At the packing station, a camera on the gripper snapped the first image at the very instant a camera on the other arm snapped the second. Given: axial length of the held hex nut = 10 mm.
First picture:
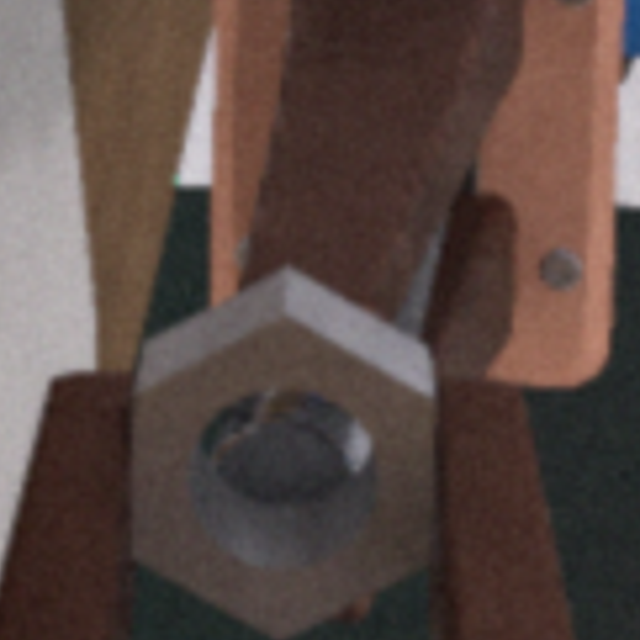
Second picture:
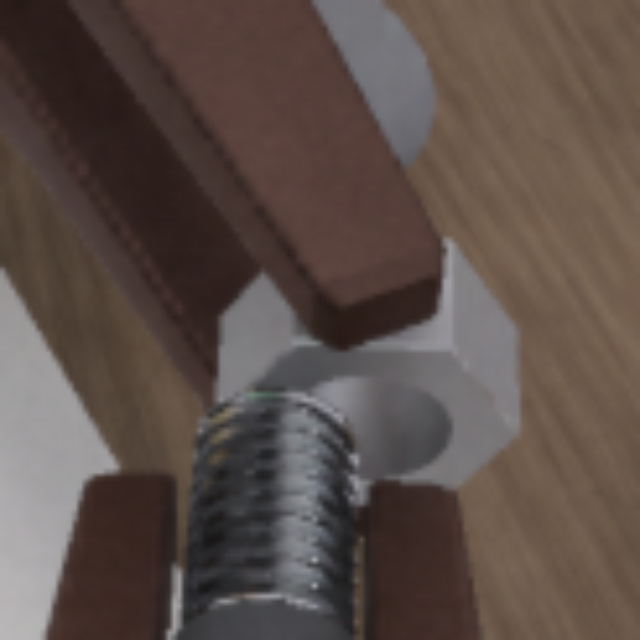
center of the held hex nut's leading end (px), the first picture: (285, 421)
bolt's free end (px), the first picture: (282, 503)
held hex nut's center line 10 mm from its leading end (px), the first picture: (283, 478)
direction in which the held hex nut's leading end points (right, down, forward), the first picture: [0.00, -0.18, 0.98]
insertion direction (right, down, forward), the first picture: [0.12, -0.18, 0.98]
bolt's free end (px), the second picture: (276, 441)
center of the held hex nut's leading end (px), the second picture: (367, 429)
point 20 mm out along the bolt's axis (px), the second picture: (285, 257)
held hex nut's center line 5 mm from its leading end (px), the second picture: (368, 375)
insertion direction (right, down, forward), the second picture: [-0.04, 0.61, -0.79]
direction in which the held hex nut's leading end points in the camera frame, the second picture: [-0.04, 0.70, -0.71]
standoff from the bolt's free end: 1 mm
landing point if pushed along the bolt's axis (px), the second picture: (367, 442)
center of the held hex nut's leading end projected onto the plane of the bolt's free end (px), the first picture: (287, 415)
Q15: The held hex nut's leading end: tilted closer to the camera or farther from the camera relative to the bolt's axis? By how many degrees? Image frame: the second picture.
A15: farther, 6.9°
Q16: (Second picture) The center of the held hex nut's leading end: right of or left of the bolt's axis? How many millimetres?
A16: right, 7 mm
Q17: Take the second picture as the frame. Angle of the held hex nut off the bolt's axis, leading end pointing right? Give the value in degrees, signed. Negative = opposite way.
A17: -0.3
